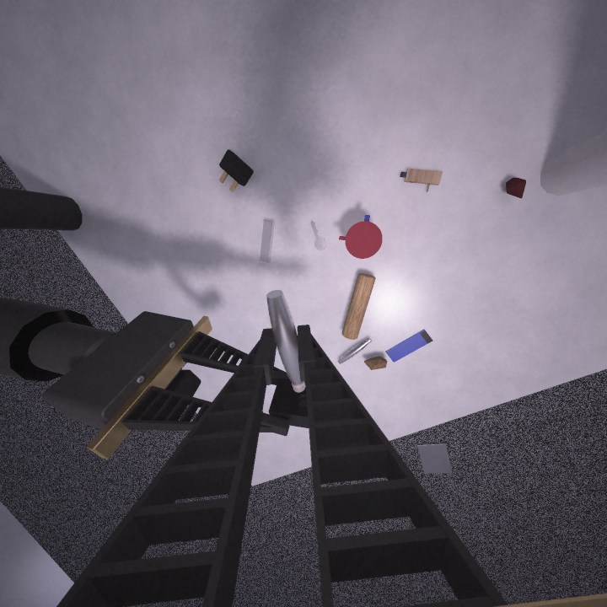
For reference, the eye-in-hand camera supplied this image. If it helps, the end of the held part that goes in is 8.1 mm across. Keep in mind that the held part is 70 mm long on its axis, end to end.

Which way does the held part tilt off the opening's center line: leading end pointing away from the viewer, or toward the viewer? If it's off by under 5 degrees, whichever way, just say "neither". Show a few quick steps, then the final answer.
Leading end at (299, 387)
50 mm back along its center line: (283, 326)
If it were straight, that would be at (291, 332)
The difference has a component of 7.8 px away from the viewer
At about 1.31 px/mm, that's 7.8 / 1.31 = 6.0 mm
Its rear end leans asin(6.0 / 50) = 7° that way, so its leading end points toward the viewer
Final answer: Toward

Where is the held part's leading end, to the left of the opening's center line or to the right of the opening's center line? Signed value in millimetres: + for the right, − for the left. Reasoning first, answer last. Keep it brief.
Leading end at (299, 387), opening at (303, 400)
Gap along the axis ≈ 16.6 mm
Pushed straight in, it lands at (301, 400)
Its miss has a component of 2.5 px to the left
Scale that way ≈ 1.45 px/mm
Offset = 2.5 / 1.45 = 1.7 mm
Final answer: -1.7
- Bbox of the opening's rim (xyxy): [297, 394, 310, 407]
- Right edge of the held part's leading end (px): (305, 386)
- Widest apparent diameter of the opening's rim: 13 px
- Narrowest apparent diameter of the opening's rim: 12 px
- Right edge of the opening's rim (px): (310, 399)
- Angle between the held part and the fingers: 79 degrees
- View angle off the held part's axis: 40 degrees
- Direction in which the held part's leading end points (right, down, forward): [0.16, 0.84, 0.52]
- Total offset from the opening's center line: 1.8 mm
